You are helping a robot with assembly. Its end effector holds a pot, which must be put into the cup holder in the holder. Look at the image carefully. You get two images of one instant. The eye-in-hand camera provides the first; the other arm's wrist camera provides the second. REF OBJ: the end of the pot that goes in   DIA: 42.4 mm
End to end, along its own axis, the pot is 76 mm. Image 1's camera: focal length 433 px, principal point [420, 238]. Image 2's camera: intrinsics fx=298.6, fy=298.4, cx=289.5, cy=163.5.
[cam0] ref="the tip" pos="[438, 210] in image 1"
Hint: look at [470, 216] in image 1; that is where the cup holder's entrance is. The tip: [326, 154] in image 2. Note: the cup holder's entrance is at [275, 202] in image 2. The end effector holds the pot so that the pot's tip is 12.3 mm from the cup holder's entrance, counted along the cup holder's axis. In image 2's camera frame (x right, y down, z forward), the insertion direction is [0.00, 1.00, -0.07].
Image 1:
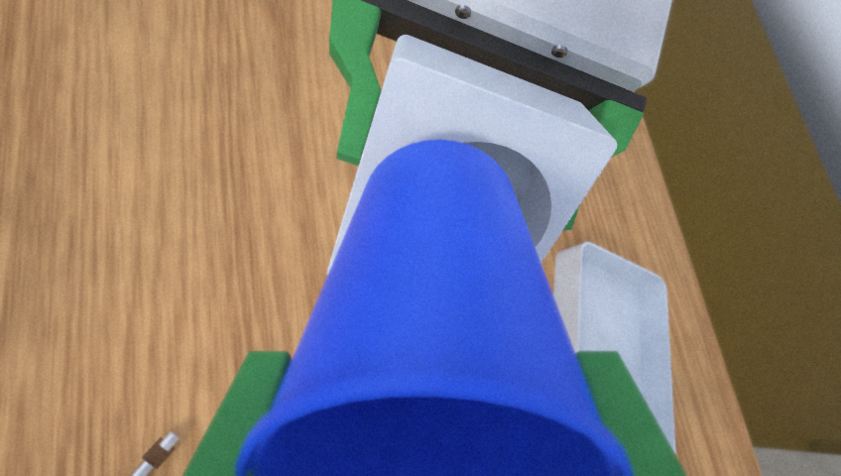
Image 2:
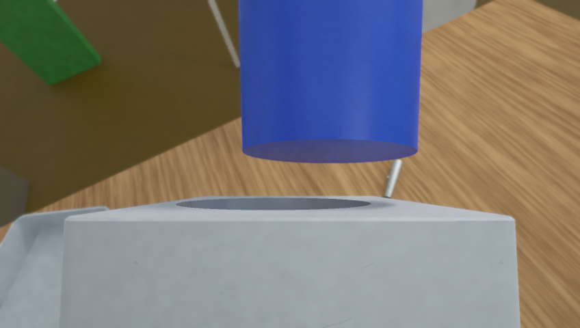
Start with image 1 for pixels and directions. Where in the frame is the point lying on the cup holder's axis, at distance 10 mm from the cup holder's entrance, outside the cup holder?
[473, 234]
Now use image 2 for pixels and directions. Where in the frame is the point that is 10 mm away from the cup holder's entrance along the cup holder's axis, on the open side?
[275, 164]
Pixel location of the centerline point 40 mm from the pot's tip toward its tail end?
[327, 6]
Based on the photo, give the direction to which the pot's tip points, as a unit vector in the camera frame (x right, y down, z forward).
[-0.02, 0.99, -0.10]
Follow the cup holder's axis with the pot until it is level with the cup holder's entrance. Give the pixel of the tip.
[327, 203]
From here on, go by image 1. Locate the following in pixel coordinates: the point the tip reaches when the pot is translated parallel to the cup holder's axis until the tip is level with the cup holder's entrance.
[437, 189]
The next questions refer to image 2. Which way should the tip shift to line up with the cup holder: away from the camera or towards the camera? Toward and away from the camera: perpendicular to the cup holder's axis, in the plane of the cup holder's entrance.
away
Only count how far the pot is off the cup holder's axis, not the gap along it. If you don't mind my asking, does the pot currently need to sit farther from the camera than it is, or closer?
farther
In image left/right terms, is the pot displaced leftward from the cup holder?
No
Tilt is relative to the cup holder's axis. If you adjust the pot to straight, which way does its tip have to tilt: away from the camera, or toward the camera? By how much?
Away from the camera, 2 degrees
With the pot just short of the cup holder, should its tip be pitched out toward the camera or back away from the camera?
Back away from the camera
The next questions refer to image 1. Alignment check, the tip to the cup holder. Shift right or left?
right
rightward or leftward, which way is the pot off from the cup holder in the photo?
leftward
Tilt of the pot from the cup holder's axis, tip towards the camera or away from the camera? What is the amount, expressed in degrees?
towards, 1°
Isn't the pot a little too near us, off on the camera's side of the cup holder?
Yes
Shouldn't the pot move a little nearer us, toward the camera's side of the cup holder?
No
